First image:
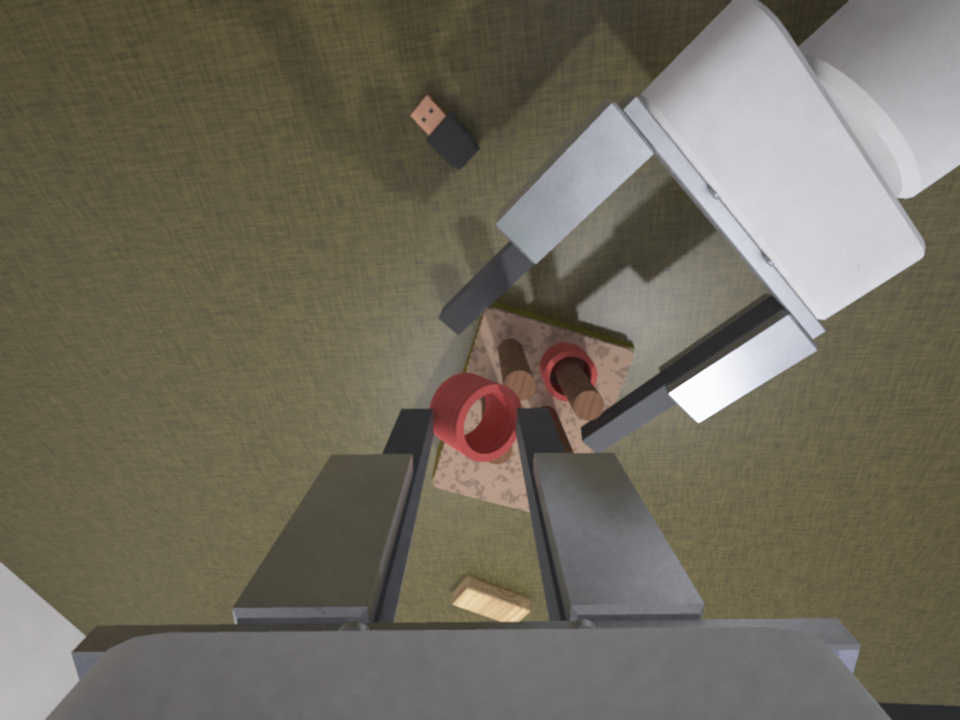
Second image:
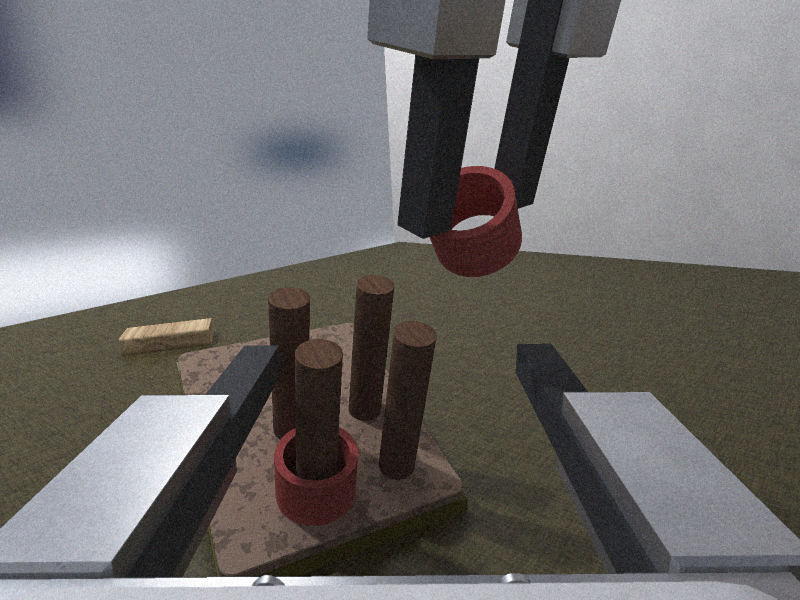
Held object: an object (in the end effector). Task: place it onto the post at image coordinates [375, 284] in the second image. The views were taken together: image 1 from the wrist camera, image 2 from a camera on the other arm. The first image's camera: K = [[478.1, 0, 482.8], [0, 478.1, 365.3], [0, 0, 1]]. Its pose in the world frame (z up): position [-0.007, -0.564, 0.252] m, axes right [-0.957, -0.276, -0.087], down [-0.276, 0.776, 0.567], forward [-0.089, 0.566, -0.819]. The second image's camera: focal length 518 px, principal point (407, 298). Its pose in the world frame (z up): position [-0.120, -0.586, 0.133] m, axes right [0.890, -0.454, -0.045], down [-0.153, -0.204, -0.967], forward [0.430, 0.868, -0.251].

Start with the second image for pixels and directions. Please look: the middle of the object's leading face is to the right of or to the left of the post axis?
right

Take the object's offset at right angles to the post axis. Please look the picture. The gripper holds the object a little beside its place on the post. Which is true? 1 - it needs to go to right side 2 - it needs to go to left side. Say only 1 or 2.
2

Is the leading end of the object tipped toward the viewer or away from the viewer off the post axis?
away

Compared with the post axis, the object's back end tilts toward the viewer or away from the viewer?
toward

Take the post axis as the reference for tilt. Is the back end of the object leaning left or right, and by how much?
Left, 20°

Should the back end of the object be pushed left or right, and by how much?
Right, 20°

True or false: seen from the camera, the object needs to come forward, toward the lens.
False
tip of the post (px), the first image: (497, 450)
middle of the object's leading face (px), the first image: (461, 408)
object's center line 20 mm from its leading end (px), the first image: (490, 423)
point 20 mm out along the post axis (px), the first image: (499, 471)
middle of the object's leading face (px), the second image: (478, 241)
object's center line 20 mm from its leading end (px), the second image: (466, 201)
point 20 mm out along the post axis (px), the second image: (379, 236)
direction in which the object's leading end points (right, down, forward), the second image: [0.29, 0.53, 0.80]
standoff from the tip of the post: 27.7 mm
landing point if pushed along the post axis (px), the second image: (464, 310)
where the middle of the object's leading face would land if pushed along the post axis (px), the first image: (463, 386)
